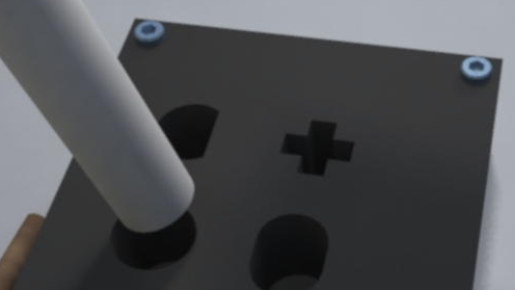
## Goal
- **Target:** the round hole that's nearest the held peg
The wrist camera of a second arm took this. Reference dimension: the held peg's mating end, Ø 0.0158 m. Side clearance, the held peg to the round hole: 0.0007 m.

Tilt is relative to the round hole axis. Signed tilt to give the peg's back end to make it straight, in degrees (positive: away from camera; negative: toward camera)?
-7°
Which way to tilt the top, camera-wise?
Toward the camera.
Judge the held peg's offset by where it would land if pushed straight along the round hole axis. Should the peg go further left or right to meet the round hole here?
left
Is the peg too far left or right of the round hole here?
right
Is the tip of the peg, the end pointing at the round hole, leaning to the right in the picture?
Yes
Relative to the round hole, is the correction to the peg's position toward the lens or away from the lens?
Toward the lens
